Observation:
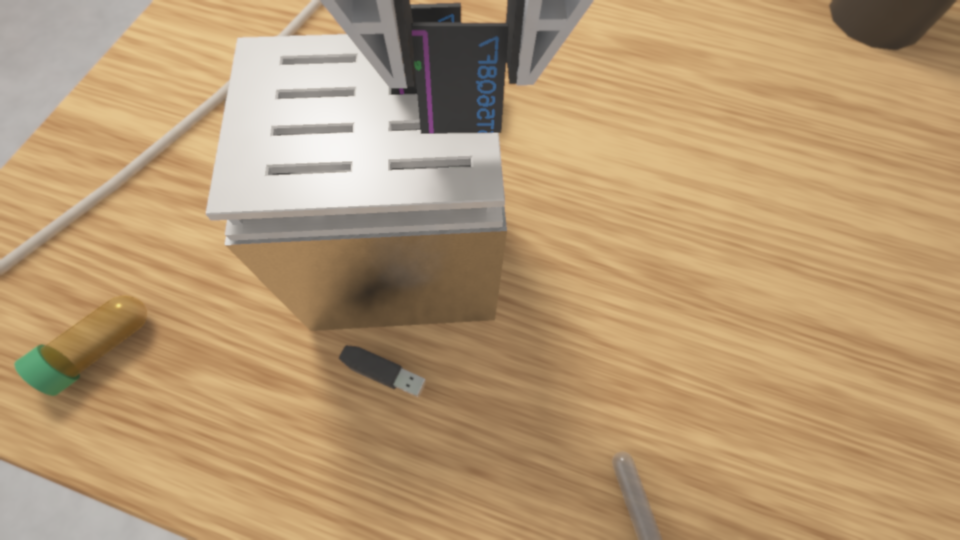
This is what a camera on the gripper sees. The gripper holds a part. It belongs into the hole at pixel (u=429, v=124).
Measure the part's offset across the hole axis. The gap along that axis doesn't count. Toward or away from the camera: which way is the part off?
Toward the camera
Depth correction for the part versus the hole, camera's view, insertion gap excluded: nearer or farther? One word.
farther
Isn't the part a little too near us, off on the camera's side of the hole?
Yes
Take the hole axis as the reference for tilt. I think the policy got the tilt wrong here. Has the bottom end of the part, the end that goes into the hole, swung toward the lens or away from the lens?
toward
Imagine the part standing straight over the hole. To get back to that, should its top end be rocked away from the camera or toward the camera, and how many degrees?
Toward the camera, 14 degrees.
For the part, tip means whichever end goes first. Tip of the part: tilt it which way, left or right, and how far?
2° to the right
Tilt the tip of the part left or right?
Right
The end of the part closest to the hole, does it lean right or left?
It leans left.
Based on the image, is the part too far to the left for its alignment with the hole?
No
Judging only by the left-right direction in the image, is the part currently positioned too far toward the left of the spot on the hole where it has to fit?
No
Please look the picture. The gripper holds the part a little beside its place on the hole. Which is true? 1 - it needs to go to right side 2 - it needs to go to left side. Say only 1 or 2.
2
